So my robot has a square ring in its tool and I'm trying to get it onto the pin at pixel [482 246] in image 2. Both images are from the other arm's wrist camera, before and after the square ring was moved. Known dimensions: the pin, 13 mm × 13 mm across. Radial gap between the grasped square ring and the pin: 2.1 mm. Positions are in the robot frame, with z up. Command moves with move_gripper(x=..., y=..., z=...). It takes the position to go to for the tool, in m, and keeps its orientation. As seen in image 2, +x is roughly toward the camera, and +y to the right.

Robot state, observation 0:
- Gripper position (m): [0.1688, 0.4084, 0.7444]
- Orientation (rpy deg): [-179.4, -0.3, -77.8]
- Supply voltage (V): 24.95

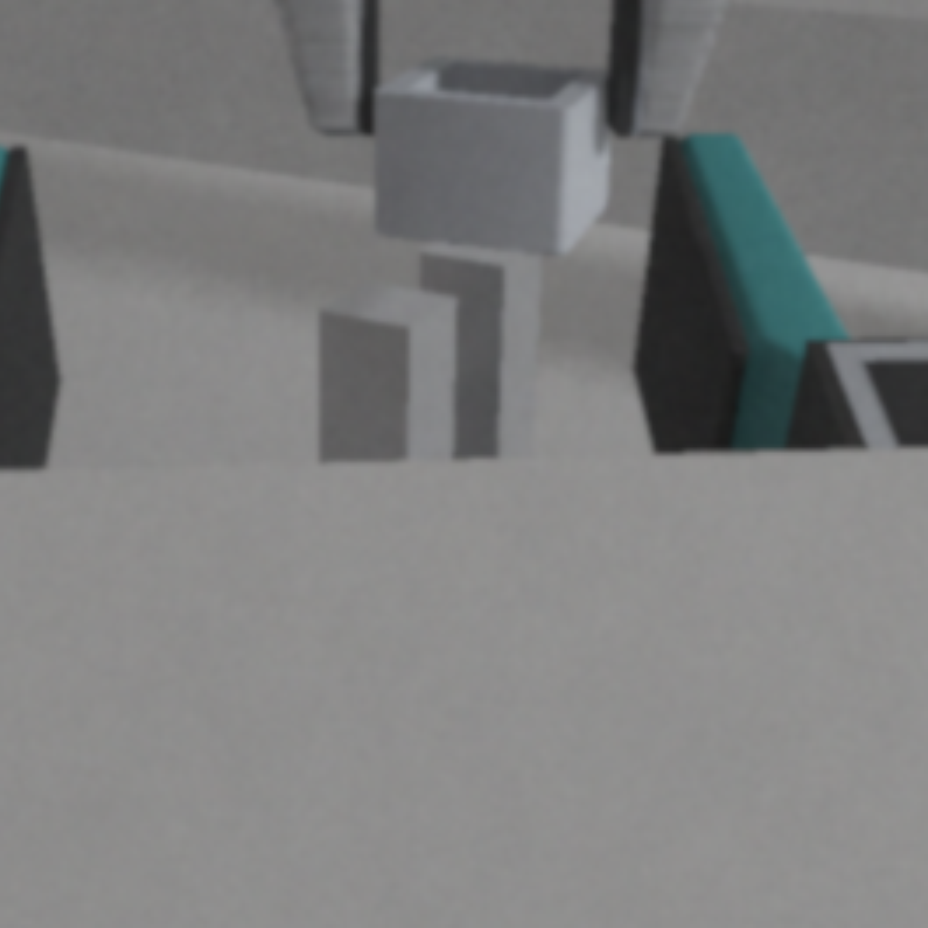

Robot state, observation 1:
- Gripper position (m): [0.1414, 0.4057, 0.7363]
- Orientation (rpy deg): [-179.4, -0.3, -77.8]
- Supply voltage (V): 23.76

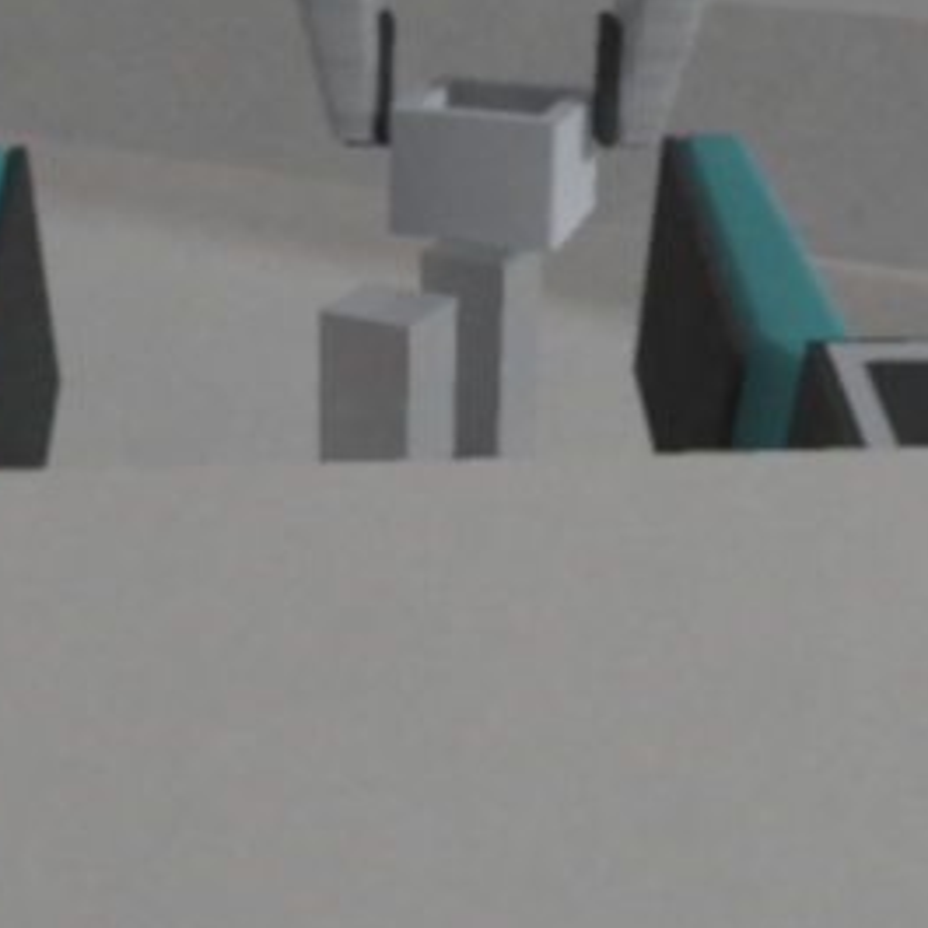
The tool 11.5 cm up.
move_gripper(x=0.1414, y=0.4057, z=0.8513)

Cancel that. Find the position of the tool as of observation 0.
[0.1688, 0.4084, 0.7444]
